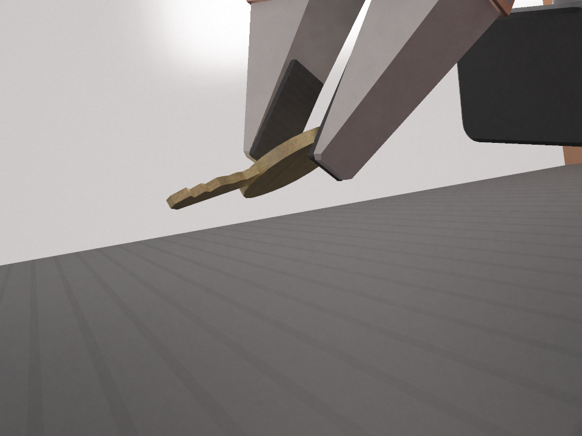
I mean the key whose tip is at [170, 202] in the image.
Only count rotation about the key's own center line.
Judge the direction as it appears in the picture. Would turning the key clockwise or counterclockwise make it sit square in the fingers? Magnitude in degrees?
31° clockwise

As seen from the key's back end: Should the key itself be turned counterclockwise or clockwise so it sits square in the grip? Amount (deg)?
31° counterclockwise
